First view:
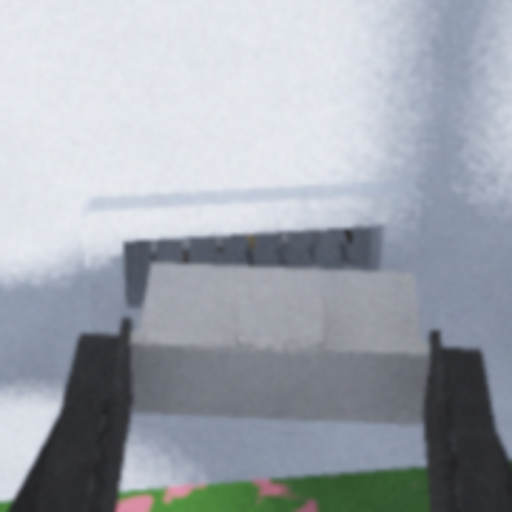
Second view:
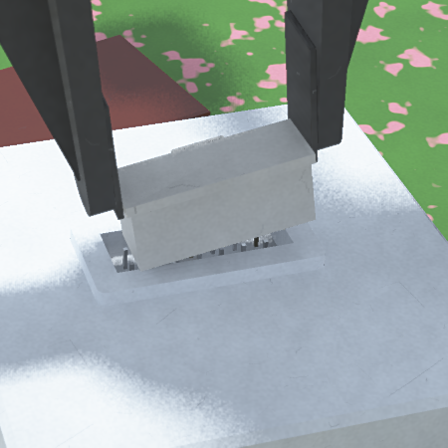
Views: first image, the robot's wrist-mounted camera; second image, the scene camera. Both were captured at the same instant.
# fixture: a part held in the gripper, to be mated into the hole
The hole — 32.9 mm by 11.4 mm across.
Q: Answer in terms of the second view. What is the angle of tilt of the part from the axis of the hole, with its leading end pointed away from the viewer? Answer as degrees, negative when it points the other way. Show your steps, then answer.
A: If it were straight, the part would be seen about 52° from end-on
It's seen about 50° from end-on
Its rear end leans 52 - 50 = 2° toward the viewer, so its leading end points away from the viewer
Answer: 2
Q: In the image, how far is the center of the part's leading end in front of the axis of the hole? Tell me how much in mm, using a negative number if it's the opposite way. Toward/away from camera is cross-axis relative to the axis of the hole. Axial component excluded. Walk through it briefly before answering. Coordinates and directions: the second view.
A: The second view: leading end at (218, 228), hole at (196, 238)
The first view: leading end at (281, 299), hole at (253, 267)
Let g be the gap along the axis, d the offset away from the second view's camera, and s the offset to the right in the second view
s ≈ 3.8 mm
In the second view it looks 2.0 mm out along the axis: 0.78 g + 0.62 d - 0.01 s = 2.0
In the first view it looks 4.6 mm out along the axis: 0.65 g - 0.66 d + 0.38 s = 4.6
Solving: g = 3.6 mm, d = -1.2 mm
Answer: 1.2
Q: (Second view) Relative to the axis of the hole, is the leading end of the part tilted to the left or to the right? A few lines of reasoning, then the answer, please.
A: Leading end at (218, 228)
10 mm back along its center line: (212, 184)
If it were straight, that would be at (221, 182)
The difference has a component of 8.7 px to the left
At about 5.8 px/mm, that's 8.7 / 5.8 = 1.5 mm
Its rear end leans asin(1.5 / 10) = 9° that way, so its leading end points to the right
Answer: Right
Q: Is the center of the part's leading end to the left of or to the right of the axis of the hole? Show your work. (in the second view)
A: Leading end at (218, 228), hole at (196, 238)
Gap along the axis ≈ 3.6 mm
Pushed straight in, it lands at (217, 244)
Its miss has a component of 21.4 px to the right
Scale that way ≈ 5.62 px/mm
Offset = 21.4 / 5.62 = 3.8 mm
Answer: Right
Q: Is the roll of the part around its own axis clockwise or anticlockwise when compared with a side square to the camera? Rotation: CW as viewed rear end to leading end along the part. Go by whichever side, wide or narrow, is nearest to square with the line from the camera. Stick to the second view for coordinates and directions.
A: Anticlockwise
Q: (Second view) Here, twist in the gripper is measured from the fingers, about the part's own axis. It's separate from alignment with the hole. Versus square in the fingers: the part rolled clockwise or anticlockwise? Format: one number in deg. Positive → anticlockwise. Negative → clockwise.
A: 0
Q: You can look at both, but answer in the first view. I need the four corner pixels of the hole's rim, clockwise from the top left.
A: (122, 240), (384, 224), (377, 293), (126, 309)
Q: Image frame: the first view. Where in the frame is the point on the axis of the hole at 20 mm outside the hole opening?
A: (273, 381)
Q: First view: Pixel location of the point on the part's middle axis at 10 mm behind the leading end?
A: (279, 355)
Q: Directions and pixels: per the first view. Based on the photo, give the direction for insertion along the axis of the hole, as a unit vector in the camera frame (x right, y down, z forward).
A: [-0.11, -0.56, 0.82]
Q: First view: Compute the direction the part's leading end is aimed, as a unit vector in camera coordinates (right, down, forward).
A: [0.04, -0.55, 0.84]
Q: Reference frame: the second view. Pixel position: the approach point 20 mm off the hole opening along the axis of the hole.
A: (201, 147)
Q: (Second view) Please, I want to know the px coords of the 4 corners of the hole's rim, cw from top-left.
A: (99, 233), (270, 205), (293, 243), (117, 272)
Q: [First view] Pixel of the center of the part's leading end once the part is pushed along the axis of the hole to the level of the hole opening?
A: (277, 281)
